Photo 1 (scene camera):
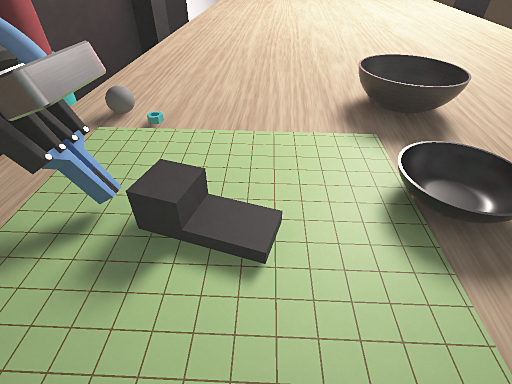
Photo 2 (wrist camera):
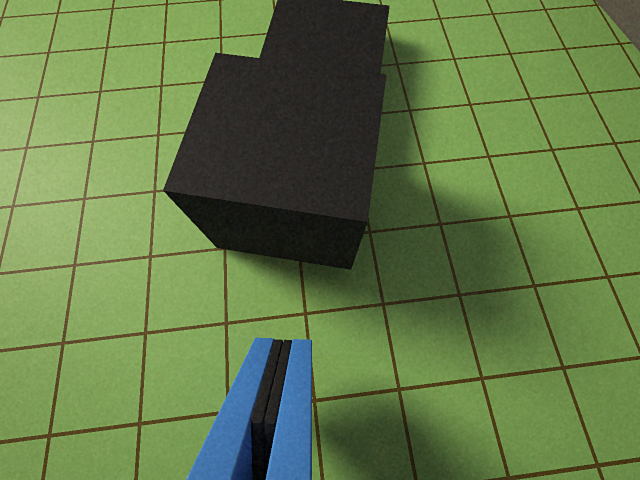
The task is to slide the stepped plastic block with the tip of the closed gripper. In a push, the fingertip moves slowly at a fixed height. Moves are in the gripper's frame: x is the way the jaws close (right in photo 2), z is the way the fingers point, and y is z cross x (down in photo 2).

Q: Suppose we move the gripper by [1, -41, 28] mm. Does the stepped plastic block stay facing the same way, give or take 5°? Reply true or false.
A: true
